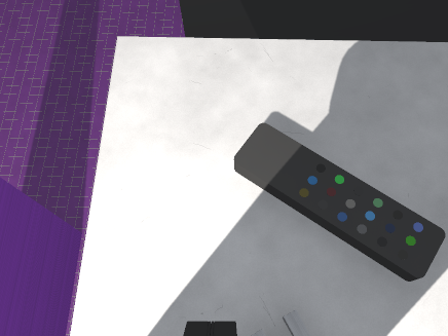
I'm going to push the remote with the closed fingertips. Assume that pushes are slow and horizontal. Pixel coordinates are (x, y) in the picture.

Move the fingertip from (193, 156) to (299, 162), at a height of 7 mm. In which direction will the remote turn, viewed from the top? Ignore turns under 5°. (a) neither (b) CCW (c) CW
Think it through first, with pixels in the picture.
In the picture, it goes mostly right.
The center of mass is at (333, 198).
The push's line passes above the center of mass.
Pushing right, above the center of mass, turns it clockwise.
Answer: c
